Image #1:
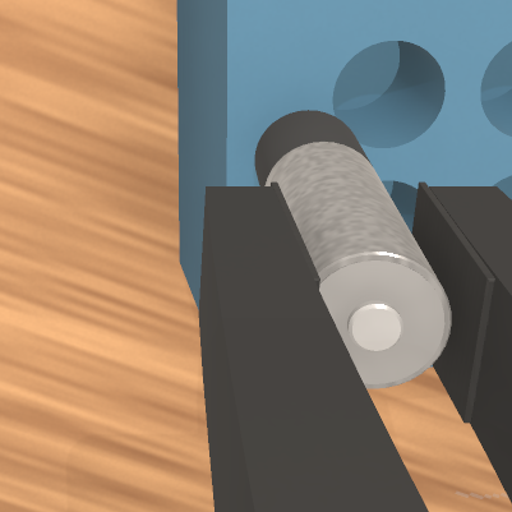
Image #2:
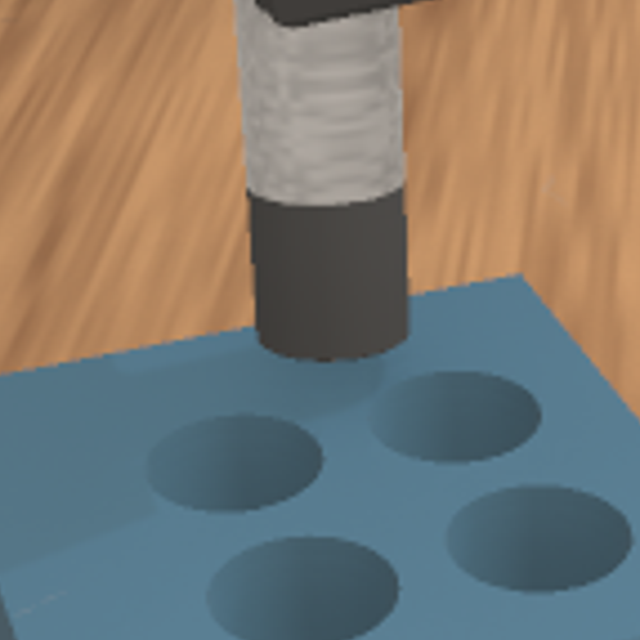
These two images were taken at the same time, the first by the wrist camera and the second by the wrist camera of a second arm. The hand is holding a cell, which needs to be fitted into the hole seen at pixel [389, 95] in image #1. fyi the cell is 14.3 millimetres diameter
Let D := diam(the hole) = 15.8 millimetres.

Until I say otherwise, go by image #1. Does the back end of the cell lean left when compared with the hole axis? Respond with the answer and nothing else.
yes
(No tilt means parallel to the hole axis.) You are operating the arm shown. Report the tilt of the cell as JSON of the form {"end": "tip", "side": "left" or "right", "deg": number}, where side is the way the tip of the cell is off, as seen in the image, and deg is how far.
{"end": "tip", "side": "right", "deg": 9.2}
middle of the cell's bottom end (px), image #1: (306, 158)
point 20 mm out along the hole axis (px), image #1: (447, 144)
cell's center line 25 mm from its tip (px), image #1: (334, 225)
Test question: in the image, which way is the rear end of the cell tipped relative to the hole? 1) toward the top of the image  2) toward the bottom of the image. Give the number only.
1
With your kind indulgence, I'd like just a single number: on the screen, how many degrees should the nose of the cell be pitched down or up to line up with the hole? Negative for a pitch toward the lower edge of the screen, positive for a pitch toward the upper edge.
+2.6°
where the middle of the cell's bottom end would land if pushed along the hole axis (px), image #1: (300, 150)
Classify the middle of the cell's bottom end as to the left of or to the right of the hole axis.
left
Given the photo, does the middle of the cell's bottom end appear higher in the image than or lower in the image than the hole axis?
lower
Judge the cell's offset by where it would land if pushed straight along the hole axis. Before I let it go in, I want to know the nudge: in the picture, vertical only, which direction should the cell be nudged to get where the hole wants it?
Up
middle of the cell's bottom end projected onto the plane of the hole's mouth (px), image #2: (335, 366)
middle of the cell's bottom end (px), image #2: (333, 336)
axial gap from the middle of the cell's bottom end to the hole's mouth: 3.3 mm
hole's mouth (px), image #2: (454, 415)
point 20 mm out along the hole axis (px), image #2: (449, 217)
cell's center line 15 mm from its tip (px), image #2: (325, 179)
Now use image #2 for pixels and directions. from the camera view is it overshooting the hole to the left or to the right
to the left
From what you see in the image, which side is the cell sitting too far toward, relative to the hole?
The left
